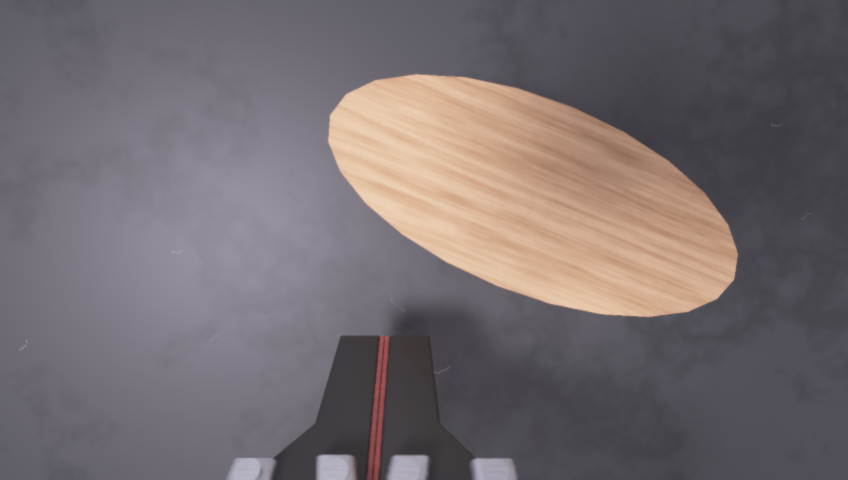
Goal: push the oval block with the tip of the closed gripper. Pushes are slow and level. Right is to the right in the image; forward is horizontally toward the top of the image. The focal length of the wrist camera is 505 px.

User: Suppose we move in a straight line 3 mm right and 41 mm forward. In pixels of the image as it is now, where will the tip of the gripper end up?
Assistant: (399, 164)

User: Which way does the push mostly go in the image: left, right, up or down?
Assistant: up

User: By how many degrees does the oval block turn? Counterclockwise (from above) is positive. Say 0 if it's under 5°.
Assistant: -28
